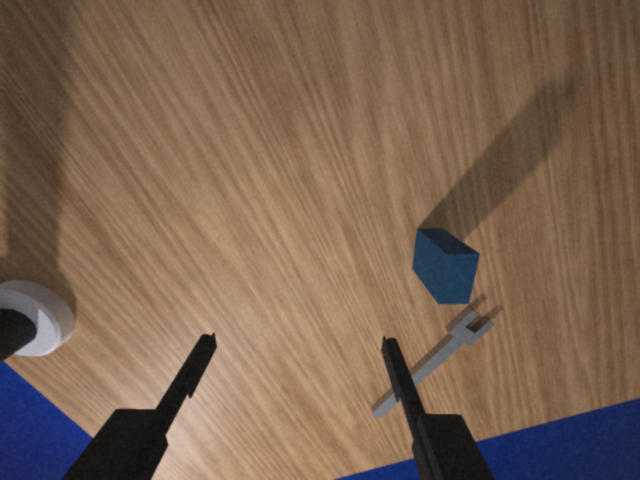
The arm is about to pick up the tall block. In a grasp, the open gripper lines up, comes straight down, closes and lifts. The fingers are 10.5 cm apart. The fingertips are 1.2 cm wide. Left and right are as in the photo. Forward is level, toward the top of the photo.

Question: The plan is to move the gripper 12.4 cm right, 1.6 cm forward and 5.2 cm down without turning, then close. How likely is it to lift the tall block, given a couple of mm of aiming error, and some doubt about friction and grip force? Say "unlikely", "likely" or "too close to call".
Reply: too close to call

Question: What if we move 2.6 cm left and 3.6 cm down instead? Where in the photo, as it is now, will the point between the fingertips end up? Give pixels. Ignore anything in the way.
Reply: [268, 307]

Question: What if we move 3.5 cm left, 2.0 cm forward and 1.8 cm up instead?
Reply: [231, 336]

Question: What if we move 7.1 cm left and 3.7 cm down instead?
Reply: [211, 306]

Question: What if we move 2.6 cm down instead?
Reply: [302, 315]

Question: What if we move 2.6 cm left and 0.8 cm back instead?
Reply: [260, 351]

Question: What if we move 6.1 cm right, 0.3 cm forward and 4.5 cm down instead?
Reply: [380, 297]
